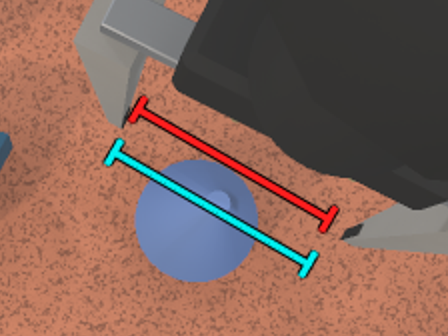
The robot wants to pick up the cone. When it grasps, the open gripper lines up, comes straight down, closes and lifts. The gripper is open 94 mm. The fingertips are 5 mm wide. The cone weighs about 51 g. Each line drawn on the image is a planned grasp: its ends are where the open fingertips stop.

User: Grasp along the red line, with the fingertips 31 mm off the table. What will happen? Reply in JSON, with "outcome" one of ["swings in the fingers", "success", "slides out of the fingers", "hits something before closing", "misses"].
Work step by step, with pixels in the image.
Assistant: Open fingertips: (138, 109) and (328, 219)
Way in: clear.
Between the pads: nothing. They close 6 mm to the side of it.
Answer: {"outcome": "misses"}
